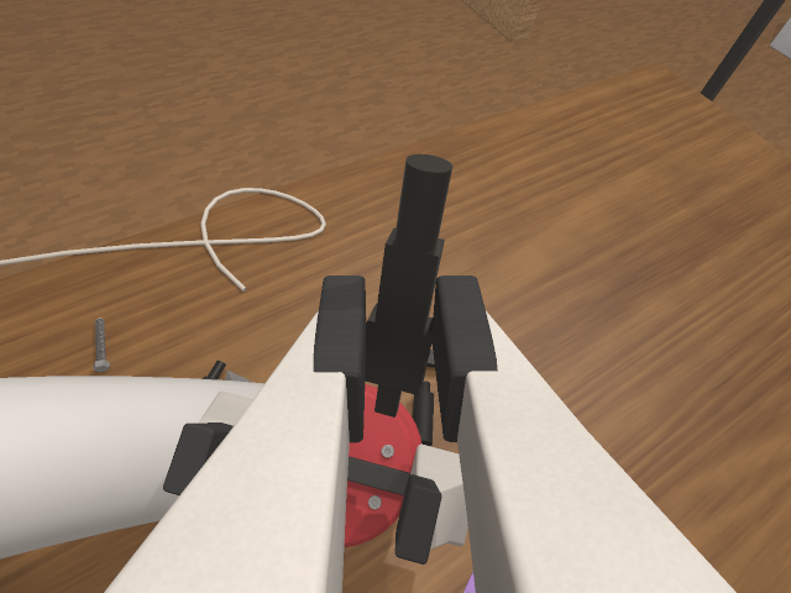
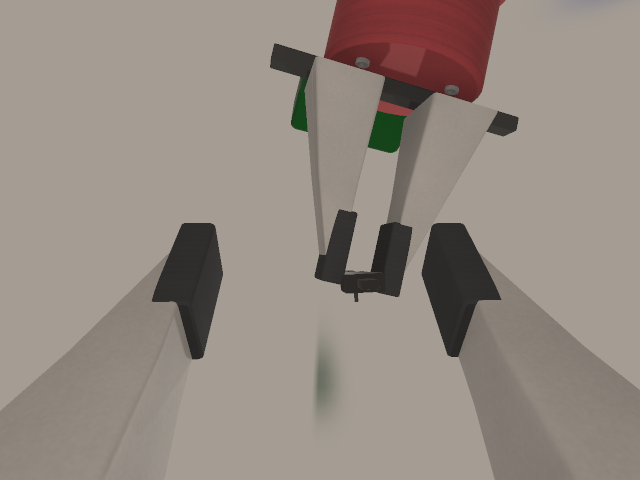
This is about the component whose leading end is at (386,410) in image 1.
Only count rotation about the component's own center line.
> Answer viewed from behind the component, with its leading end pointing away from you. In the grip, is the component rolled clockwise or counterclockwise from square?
clockwise
